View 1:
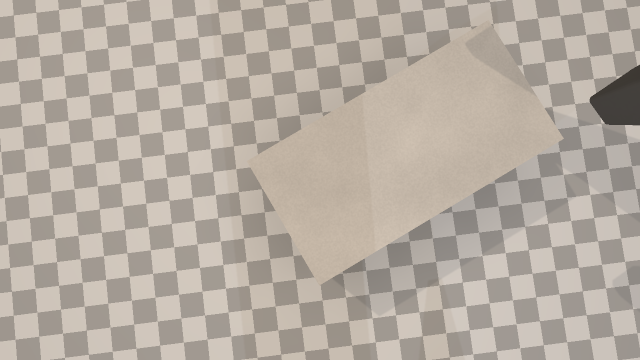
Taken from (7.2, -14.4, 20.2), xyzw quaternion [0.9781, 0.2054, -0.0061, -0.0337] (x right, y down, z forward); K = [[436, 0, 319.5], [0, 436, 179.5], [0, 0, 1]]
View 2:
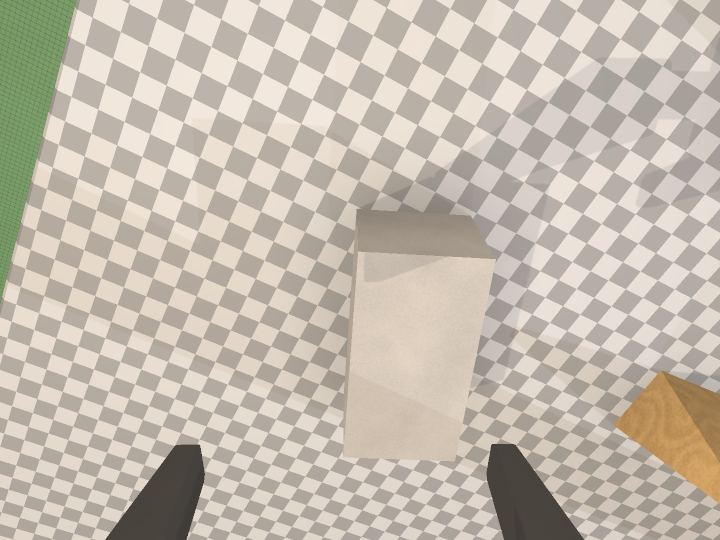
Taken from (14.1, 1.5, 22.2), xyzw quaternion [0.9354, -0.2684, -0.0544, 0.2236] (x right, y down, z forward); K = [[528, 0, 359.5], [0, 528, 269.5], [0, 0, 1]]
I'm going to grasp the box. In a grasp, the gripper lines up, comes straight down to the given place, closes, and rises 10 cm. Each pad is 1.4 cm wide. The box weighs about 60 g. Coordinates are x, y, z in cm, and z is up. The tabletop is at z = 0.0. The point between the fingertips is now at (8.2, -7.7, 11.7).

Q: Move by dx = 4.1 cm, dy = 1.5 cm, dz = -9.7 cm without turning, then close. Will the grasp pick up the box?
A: No.

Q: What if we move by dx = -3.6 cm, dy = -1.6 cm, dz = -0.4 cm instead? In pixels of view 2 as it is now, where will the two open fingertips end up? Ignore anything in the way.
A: (144, 530) and (400, 529)

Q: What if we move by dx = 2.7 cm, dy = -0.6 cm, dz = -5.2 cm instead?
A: (312, 326) and (532, 326)
